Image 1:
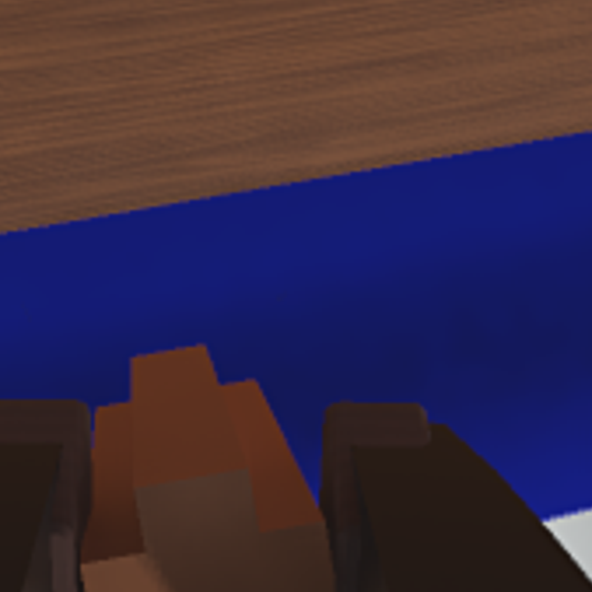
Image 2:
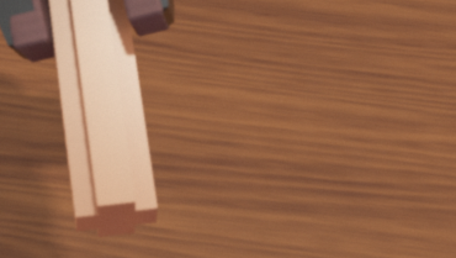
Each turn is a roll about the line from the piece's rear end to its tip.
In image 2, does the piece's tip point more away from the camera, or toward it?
toward
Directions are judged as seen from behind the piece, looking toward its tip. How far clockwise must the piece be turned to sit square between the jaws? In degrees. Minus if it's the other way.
10
